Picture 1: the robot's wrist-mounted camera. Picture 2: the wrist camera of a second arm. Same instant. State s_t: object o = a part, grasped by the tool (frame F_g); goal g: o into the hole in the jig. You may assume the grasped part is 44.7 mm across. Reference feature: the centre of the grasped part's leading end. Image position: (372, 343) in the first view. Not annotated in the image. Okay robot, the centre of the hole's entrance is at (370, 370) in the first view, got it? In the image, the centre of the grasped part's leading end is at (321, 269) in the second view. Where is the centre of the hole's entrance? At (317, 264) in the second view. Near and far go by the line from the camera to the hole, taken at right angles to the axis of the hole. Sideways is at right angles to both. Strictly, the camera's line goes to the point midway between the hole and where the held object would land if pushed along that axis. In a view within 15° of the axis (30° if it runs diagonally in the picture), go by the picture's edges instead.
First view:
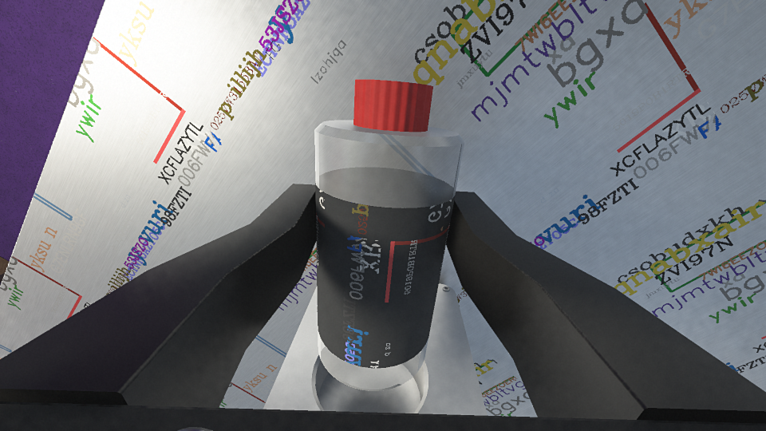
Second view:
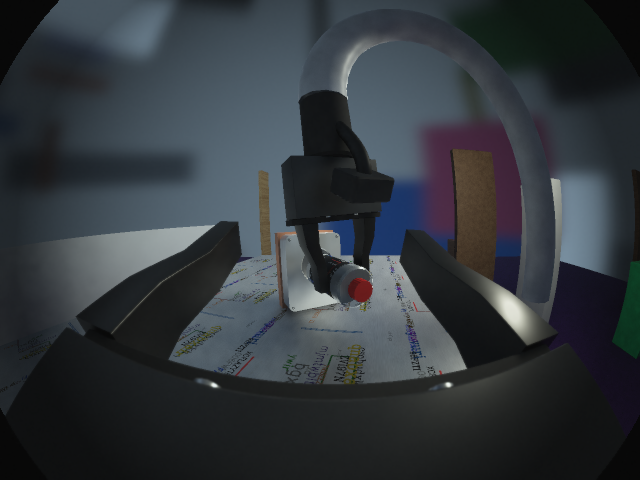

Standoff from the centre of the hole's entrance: 10 mm
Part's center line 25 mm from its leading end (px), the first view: (376, 295)

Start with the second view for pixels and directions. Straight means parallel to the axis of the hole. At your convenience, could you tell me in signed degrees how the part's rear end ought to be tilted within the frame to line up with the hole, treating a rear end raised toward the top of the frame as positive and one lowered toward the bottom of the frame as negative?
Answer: +3°

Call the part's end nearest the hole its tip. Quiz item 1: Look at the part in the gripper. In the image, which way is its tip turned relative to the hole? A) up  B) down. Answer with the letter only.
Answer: A

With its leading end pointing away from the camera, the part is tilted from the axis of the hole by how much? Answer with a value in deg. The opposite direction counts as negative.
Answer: 0

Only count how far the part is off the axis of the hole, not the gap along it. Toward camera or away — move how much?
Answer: 2 mm toward the camera.
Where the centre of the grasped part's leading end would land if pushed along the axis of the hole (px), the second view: (317, 268)
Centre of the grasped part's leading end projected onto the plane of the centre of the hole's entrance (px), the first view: (371, 360)
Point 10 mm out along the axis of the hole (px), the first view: (371, 354)
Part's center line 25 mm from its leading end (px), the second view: (329, 274)

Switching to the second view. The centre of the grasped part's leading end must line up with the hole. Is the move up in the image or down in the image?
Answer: Up
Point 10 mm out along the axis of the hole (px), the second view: (320, 266)

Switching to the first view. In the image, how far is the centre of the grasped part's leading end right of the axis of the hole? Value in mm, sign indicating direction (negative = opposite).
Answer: 0

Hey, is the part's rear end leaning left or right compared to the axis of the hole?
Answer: Right
